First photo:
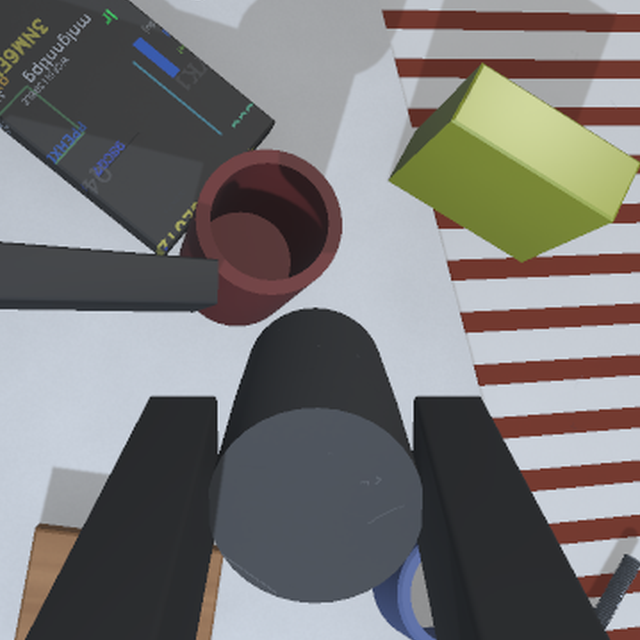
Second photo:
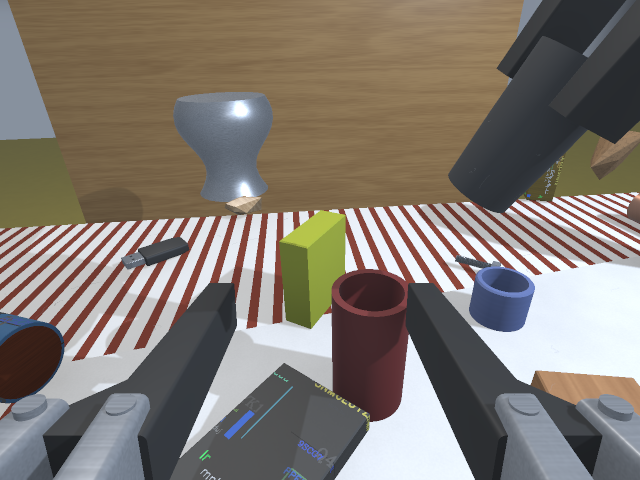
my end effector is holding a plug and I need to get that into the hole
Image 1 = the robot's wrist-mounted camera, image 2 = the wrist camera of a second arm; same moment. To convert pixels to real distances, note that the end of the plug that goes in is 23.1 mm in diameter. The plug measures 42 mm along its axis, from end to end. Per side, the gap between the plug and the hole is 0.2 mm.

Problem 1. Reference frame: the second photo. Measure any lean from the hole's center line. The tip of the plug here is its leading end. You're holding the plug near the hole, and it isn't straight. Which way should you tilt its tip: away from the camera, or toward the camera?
toward
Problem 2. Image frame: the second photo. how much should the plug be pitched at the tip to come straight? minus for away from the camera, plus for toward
+3°
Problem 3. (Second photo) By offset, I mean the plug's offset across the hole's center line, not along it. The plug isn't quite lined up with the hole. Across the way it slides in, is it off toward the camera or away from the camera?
away
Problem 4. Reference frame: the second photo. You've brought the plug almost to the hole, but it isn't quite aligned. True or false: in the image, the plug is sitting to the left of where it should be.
False
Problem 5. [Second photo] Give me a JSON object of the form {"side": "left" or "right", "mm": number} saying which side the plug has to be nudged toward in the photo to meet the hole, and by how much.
{"side": "left", "mm": 30}
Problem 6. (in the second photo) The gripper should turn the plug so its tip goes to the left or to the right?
So the tip goes to the right.
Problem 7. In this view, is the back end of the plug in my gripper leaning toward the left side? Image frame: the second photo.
No
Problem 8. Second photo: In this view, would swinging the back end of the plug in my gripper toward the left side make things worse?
No
